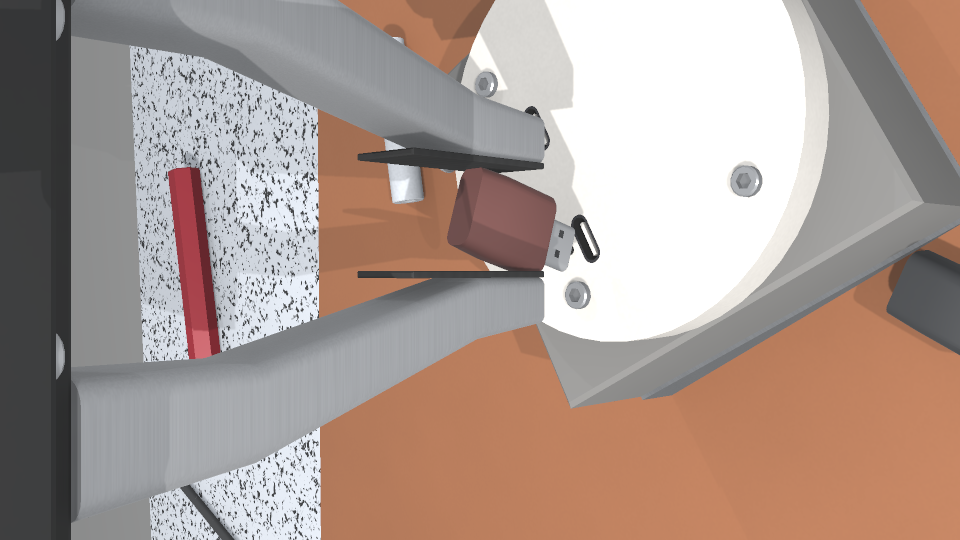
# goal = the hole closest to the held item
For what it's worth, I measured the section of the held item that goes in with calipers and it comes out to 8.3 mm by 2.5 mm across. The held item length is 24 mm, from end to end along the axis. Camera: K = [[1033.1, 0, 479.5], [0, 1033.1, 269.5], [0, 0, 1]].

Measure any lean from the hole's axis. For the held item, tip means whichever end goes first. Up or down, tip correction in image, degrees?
Up 17°
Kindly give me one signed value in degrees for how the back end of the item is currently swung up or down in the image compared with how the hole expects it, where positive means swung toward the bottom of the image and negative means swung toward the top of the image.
-17°
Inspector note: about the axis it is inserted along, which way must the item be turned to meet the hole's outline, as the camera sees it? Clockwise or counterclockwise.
counterclockwise
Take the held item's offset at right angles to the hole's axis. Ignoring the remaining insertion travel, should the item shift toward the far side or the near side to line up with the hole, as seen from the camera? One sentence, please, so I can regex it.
It should shift toward the far side.
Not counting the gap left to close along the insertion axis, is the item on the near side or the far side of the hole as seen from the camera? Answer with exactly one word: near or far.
near
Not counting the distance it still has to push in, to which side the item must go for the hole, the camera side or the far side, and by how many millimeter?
To the far side, 0.9 mm.
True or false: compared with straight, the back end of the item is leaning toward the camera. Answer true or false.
false
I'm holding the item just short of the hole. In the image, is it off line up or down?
down
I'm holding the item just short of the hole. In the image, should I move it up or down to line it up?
up
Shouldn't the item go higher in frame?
Yes
